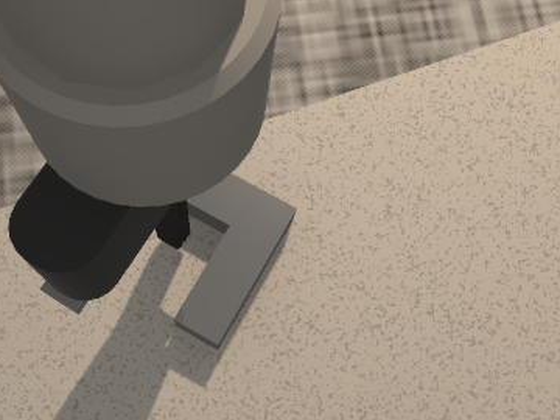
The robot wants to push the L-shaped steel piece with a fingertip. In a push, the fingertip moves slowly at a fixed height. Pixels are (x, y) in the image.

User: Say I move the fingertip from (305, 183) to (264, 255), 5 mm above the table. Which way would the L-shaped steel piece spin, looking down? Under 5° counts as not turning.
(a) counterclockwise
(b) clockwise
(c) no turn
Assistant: b
